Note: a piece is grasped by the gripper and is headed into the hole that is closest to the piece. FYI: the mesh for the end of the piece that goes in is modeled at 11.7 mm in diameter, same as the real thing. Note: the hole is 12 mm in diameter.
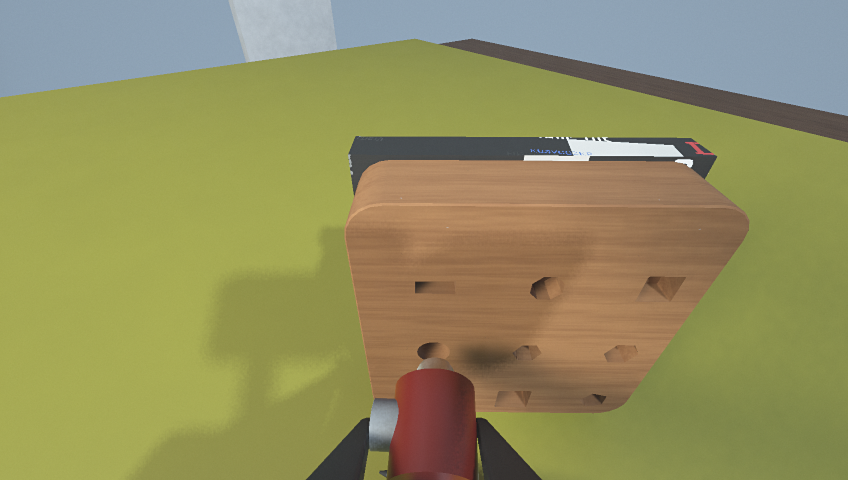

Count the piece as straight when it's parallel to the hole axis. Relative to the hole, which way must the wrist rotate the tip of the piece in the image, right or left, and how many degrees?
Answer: Left, 2.1 degrees
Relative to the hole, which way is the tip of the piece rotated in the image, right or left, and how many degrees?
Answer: Right, 2.1 degrees
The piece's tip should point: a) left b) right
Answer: a
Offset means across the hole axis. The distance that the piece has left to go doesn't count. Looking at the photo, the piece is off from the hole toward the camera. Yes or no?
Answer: Yes
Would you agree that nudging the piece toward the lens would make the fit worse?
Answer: Yes
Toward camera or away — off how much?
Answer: 10.0 mm toward the camera.
